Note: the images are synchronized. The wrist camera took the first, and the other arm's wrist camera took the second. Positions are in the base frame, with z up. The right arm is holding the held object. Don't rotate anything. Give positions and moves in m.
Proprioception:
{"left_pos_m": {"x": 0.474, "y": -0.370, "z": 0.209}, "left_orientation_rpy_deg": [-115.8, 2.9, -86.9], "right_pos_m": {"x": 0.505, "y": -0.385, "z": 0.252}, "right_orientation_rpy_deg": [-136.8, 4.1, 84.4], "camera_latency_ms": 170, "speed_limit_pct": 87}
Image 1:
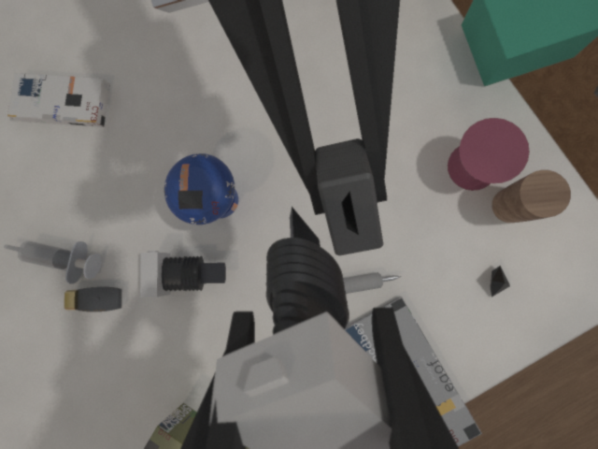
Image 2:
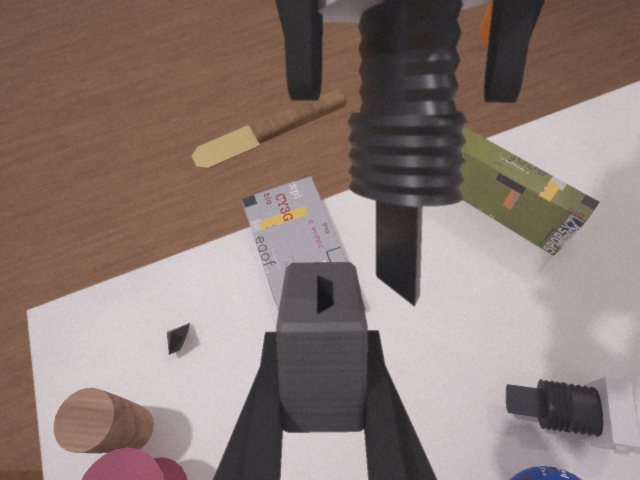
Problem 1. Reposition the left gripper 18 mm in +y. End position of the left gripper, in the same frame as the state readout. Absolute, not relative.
{"x": 0.474, "y": -0.352, "z": 0.209}
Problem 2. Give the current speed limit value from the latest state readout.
87%
